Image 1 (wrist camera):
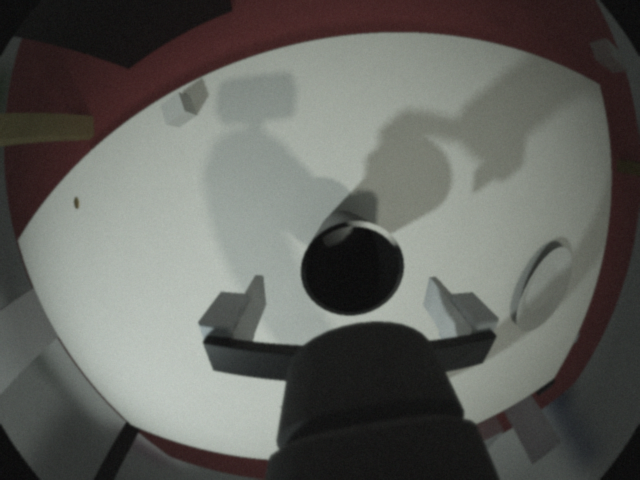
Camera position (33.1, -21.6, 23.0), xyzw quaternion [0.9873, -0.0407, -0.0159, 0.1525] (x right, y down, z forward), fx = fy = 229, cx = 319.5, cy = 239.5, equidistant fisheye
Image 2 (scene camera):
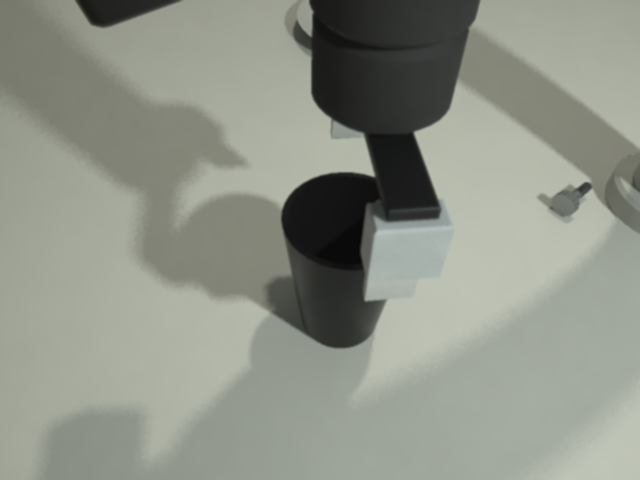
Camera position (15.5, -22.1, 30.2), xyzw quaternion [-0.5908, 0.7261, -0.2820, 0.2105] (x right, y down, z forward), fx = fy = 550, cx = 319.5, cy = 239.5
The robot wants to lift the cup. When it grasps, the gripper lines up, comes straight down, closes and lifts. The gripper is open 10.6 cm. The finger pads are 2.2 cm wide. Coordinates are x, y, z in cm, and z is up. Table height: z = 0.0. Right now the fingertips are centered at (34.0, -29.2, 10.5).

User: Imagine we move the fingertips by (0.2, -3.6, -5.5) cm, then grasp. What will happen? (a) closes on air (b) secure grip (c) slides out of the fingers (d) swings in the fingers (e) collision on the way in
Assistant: c

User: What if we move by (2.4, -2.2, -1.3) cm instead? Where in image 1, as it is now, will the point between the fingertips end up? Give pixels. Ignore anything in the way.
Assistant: (379, 305)

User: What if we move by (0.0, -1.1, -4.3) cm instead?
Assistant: (344, 277)
